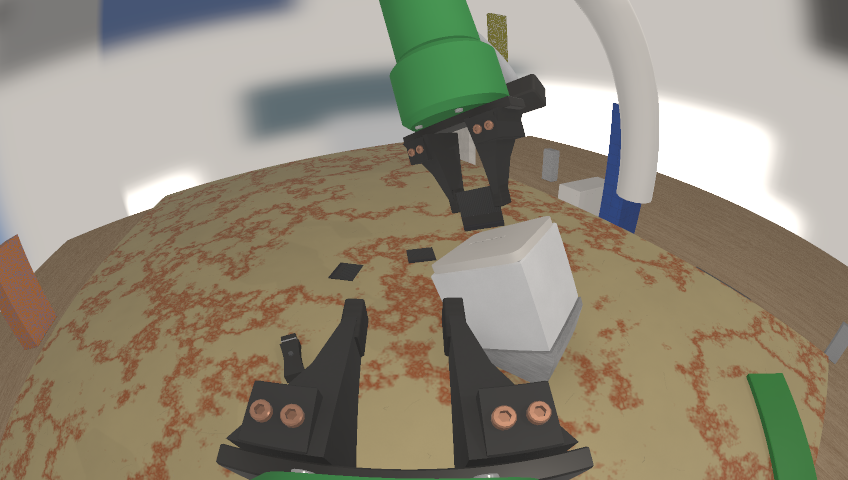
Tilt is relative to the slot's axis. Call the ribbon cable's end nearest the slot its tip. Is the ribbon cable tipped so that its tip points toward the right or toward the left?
Its tip points toward the left.

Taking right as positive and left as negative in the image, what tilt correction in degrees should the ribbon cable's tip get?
9°

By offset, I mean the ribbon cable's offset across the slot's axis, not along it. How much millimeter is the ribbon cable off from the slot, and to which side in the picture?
1.2 mm to the right
